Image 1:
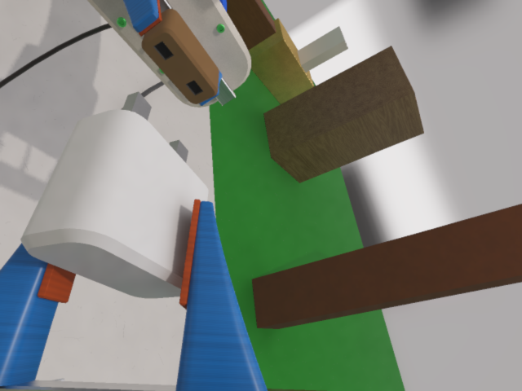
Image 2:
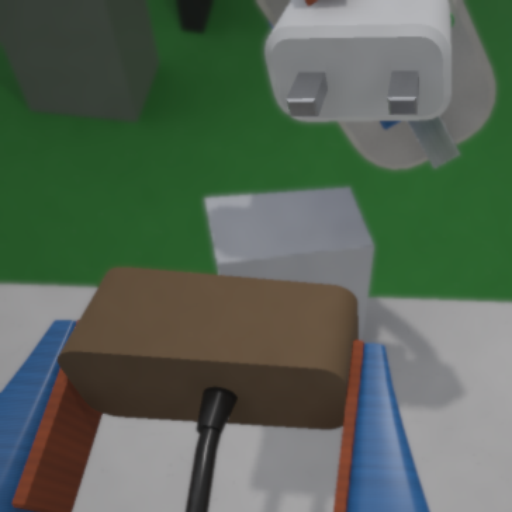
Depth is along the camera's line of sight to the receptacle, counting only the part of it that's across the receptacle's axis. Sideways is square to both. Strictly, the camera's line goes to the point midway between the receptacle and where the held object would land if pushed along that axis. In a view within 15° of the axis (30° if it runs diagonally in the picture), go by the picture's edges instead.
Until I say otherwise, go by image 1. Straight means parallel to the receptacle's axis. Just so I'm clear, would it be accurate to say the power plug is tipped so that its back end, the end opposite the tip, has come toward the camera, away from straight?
No
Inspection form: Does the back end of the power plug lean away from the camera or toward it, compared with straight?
The back end leans 3° away from the camera.
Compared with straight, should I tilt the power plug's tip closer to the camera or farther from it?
Farther from the camera.
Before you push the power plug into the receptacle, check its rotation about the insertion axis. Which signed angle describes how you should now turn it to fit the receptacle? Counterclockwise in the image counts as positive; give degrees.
+8°
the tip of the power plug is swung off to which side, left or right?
right
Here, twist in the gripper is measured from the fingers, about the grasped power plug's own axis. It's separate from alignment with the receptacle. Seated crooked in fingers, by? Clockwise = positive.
-26°
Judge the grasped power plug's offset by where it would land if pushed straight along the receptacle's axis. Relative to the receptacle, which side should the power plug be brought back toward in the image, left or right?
Right
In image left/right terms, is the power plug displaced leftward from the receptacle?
Yes
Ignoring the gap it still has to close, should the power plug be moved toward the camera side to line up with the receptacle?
No
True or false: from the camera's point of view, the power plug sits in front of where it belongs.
True
